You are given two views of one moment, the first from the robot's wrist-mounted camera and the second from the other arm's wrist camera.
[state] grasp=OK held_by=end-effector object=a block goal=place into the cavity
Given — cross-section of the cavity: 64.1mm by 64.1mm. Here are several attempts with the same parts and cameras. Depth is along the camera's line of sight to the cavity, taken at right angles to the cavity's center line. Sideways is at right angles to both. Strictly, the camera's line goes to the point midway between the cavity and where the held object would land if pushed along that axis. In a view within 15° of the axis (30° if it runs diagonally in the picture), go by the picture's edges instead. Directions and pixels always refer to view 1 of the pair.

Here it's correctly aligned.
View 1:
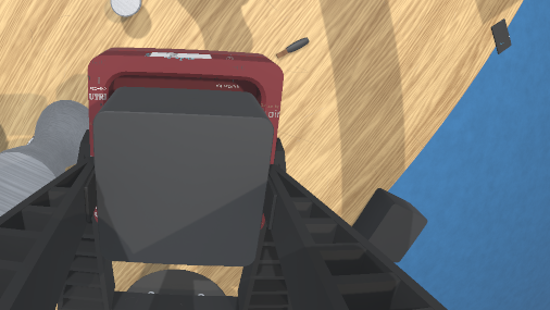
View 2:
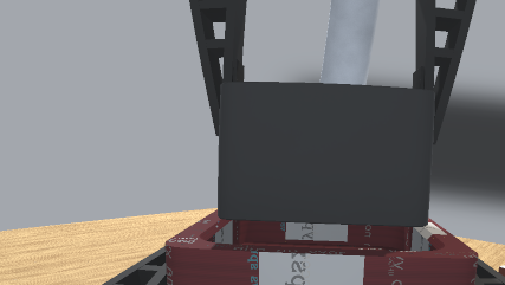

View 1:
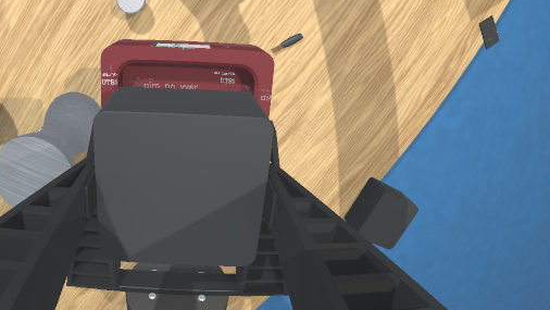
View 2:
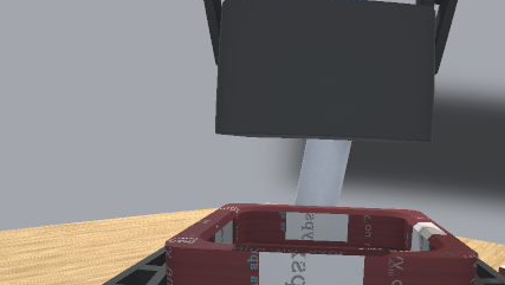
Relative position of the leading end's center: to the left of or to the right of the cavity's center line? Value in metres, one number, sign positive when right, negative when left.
-0.0006

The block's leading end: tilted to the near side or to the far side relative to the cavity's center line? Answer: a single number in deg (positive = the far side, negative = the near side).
0

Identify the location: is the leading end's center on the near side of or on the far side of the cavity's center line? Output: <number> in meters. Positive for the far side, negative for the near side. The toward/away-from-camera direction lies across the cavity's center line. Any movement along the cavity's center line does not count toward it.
0.0017

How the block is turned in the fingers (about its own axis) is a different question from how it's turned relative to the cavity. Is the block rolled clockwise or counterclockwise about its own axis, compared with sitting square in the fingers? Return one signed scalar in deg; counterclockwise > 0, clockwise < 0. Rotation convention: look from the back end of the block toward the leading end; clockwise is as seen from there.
0

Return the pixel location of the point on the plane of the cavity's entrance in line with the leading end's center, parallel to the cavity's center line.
(183, 134)

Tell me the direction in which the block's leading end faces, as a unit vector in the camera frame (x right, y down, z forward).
[0.02, -0.36, 0.93]

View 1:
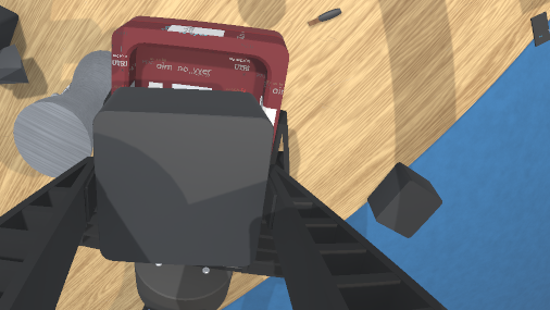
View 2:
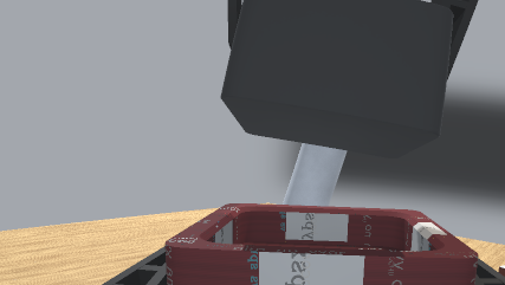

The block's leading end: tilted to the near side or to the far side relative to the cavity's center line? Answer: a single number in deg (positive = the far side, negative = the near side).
10

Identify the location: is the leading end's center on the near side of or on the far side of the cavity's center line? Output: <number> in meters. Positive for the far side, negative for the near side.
0.0047

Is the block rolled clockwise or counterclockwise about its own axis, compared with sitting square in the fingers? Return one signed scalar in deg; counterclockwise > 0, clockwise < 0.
0

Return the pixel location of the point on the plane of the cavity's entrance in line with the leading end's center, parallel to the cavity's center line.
(191, 125)

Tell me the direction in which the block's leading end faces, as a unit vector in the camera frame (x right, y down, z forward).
[0.02, -0.36, 0.93]

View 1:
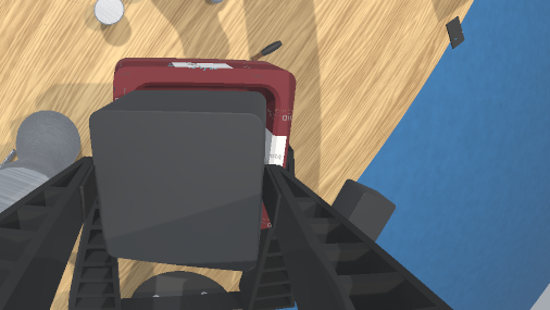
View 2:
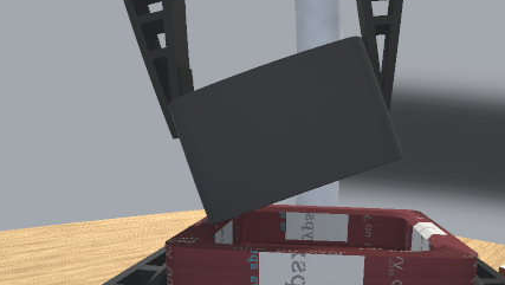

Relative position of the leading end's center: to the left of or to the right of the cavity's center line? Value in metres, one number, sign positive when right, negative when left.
-0.0038

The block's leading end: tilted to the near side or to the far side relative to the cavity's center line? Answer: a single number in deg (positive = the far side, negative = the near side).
11

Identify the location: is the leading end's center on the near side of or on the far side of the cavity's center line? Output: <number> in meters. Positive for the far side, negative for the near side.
-0.0066

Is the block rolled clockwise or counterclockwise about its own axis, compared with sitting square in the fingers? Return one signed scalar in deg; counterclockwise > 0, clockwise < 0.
4

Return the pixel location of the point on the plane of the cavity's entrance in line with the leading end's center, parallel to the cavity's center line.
(190, 148)

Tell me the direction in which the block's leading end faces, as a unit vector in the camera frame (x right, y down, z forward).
[0.23, -0.32, 0.92]

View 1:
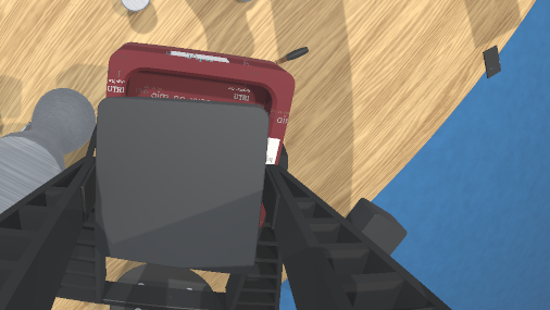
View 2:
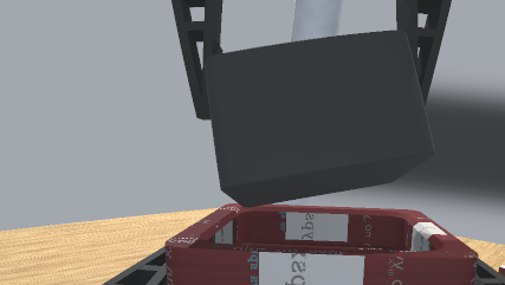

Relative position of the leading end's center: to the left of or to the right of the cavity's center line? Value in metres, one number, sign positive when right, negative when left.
-0.0008

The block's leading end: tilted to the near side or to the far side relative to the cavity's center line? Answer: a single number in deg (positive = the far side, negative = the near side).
15

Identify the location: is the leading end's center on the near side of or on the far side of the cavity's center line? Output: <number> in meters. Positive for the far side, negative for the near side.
0.0037

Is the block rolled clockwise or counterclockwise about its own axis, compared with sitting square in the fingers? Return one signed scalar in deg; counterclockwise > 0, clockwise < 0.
-1

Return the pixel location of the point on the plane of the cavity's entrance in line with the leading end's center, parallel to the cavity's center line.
(191, 156)

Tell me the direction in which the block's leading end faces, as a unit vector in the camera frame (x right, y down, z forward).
[0.18, -0.13, 0.98]

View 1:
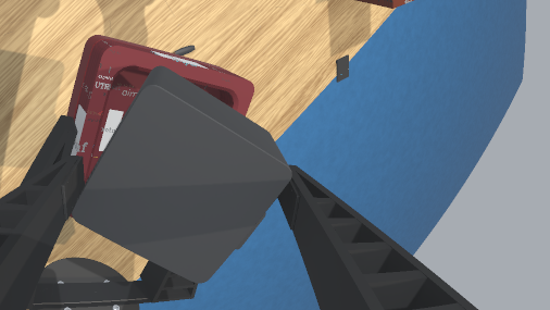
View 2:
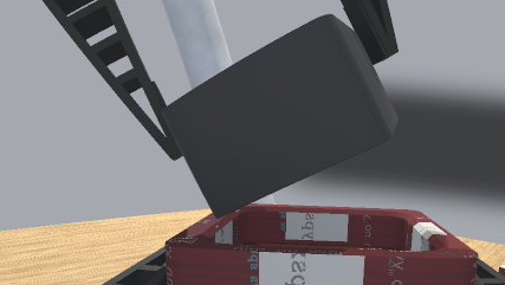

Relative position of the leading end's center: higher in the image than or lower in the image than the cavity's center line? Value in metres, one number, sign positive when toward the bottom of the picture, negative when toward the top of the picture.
-0.0024

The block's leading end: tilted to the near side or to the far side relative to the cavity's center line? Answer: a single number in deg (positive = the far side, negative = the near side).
23

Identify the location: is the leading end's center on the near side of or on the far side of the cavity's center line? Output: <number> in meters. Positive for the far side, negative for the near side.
-0.0046

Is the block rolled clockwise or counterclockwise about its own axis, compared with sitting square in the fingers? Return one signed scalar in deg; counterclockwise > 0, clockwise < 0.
-30

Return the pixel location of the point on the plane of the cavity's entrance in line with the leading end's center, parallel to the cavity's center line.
(161, 137)

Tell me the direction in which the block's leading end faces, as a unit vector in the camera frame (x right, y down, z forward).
[0.02, -0.36, 0.93]
